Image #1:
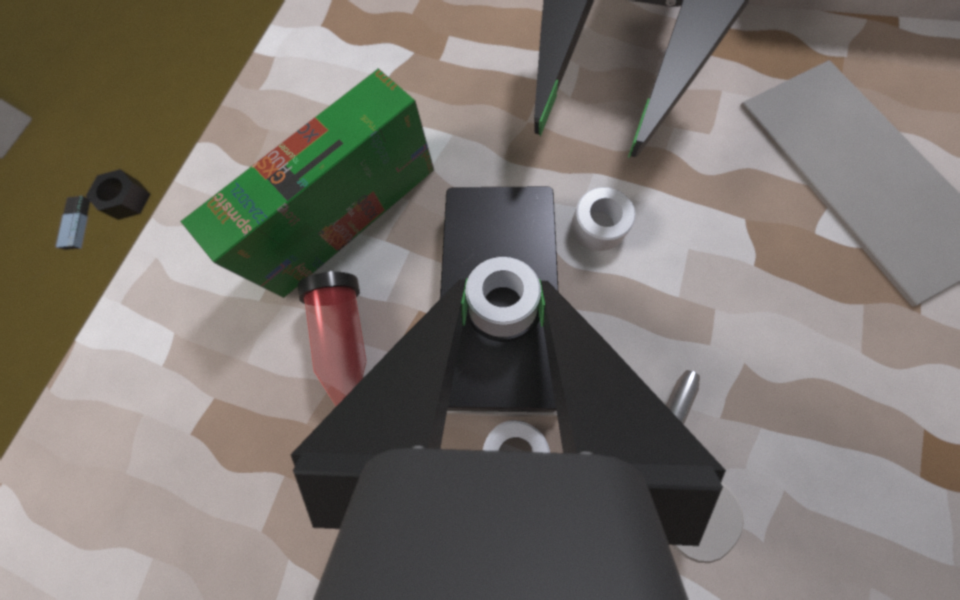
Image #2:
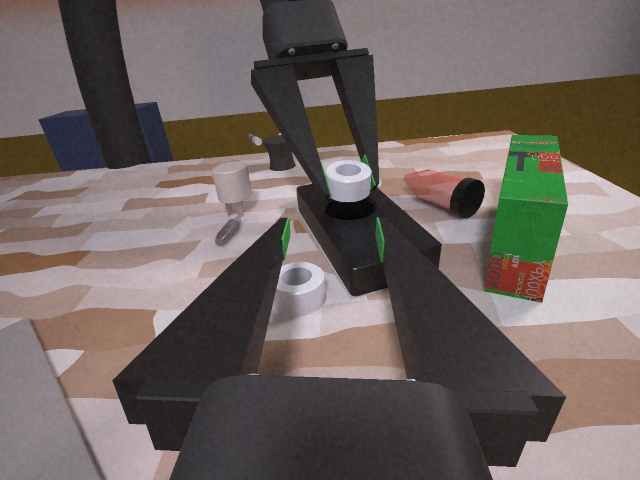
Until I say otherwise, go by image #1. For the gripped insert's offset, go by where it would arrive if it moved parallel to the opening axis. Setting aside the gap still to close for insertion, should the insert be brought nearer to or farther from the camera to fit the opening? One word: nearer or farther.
farther
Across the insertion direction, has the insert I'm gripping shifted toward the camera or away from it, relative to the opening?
It has shifted toward the camera.
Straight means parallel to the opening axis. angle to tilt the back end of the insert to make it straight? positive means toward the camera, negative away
+5°
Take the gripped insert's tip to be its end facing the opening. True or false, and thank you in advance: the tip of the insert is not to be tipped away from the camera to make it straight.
False
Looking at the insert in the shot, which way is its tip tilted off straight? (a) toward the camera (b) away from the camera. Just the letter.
a
